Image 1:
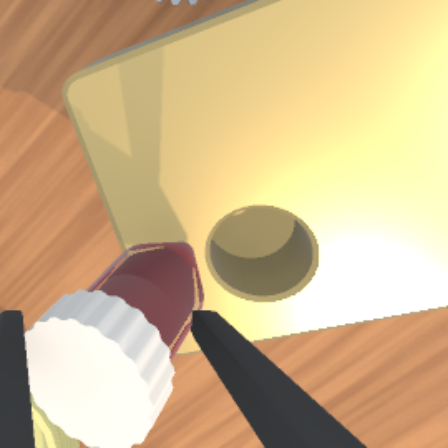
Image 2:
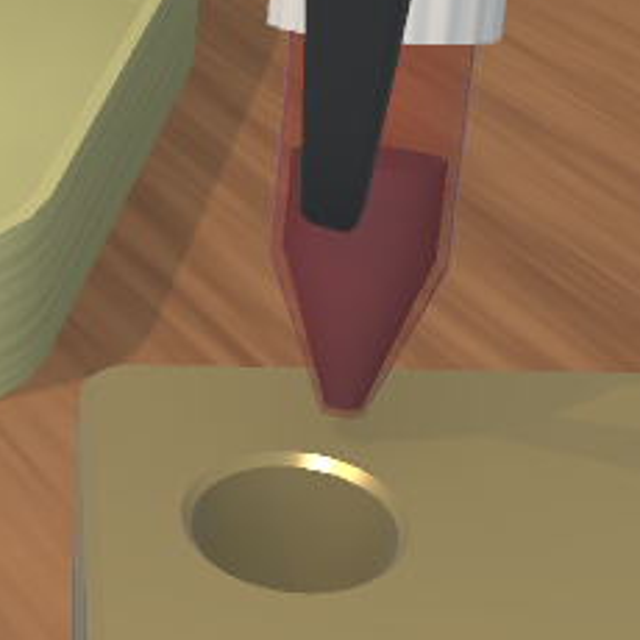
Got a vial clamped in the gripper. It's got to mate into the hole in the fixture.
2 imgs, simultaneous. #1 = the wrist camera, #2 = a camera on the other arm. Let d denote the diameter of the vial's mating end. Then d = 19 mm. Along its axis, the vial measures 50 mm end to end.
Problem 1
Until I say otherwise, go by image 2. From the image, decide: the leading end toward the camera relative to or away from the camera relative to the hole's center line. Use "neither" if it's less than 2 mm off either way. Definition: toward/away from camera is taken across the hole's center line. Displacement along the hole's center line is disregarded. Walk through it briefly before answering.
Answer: Image 2: leading end at (342, 411), hole at (295, 519)
Image 1: leading end at (183, 251), hole at (260, 254)
Let g be the gap along the axis, d the offset away from image 2's camera, and s the offset to the right in image 2
s ≈ 3.5 mm
In image 2 it looks 12.2 mm out along the axis: 0.79 g + 0.61 d - 0.01 s = 12.2
In image 1 it looks -15.3 mm across the axis (right is positive): -0.99 d + 0.15 s = -15.3
Solving: g = 3.1 mm, d = 16.0 mm
Final answer: Away

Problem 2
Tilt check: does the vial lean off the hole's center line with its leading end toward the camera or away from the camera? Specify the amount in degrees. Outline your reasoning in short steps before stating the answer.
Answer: If it were straight, the vial would be seen about 55° from end-on
It's seen about 74° from end-on
Its tail end leans 74 - 55 = 19° away from the camera, so its leading end points toward the camera
Final answer: 19° toward
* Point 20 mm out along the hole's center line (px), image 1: (274, 297)
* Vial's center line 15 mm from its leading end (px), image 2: (356, 277)
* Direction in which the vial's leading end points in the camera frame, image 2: [-0.05, 0.96, 0.28]
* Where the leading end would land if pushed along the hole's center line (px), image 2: (339, 434)
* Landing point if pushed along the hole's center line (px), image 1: (183, 246)
